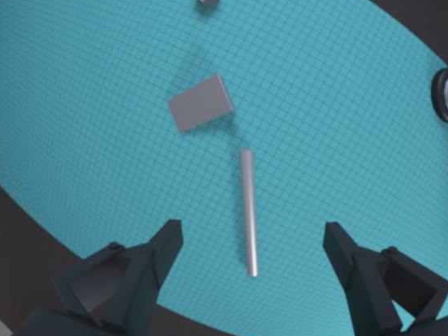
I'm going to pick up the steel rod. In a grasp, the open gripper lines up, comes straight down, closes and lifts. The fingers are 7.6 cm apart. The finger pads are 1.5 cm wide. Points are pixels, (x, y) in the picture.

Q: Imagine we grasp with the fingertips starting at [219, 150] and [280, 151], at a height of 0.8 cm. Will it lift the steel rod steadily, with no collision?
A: No.
